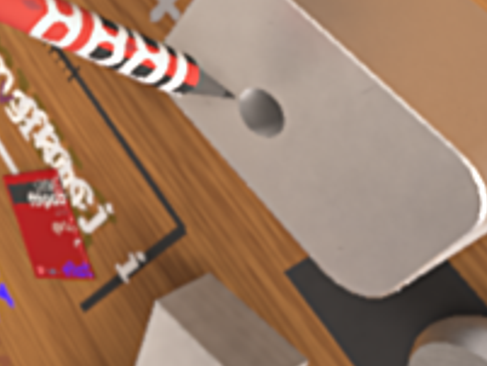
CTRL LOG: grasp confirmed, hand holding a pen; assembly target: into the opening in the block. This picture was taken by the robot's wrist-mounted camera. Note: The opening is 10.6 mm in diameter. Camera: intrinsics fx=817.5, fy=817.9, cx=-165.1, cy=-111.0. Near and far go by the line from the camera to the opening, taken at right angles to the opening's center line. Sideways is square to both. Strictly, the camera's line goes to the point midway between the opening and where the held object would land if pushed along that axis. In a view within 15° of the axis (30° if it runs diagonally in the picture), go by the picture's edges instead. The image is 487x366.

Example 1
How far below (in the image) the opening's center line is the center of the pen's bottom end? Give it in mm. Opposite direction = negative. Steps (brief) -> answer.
Leading end at (232, 96), opening at (260, 112)
Gap along the axis ≈ 7.5 mm
Pushed straight in, it lands at (255, 88)
Its miss has a component of 25.0 px up in the image
Scale that way ≈ 5.13 px/mm
Offset = 25.0 / 5.13 = 4.9 mm
Answer: -4.9
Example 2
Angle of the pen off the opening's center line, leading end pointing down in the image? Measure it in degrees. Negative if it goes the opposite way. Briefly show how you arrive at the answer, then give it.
Leading end at (232, 96)
50 mm back along its center line: (51, 19)
If it were straight, that would be at (54, 163)
The difference has a component of 134.5 px up in the image
At about 5.67 px/mm, that's 134.5 / 5.67 = 23.7 mm
Its back end leans asin(23.7 / 50) = 28° that way, so its leading end points down in the image
Answer: +28
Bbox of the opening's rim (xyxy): [238, 88, 284, 137]
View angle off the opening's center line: 40°
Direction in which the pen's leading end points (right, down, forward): [0.86, 0.38, 0.35]
